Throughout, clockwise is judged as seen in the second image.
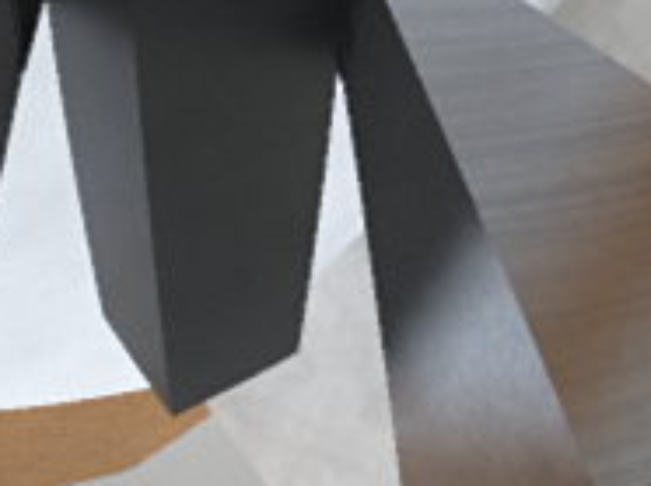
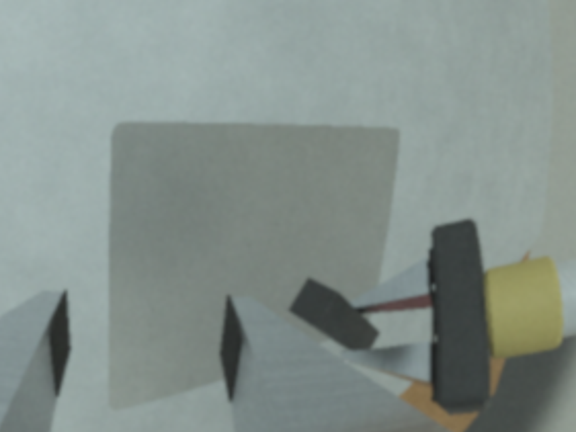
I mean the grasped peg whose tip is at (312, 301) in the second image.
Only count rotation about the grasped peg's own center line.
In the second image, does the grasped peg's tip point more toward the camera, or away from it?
Toward
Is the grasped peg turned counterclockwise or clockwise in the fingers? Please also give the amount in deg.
31° clockwise
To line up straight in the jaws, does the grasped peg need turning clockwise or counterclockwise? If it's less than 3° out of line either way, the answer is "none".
Counterclockwise
